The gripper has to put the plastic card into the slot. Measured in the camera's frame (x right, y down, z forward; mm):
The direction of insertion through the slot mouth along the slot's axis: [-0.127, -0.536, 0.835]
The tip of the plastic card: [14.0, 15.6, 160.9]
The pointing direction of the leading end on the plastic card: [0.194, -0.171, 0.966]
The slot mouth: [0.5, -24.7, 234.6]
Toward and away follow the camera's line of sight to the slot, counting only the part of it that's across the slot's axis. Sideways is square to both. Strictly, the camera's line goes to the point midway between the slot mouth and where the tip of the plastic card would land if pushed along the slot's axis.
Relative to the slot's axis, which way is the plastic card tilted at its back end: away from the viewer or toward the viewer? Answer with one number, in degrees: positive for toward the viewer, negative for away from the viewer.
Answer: 27
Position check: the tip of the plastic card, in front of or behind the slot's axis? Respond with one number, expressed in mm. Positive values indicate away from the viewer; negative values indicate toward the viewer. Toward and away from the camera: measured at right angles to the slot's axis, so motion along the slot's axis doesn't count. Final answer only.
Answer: -5.0
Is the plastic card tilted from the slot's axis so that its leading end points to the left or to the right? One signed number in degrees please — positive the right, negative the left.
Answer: 11
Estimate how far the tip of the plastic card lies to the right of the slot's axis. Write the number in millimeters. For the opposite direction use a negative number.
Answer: 4.2
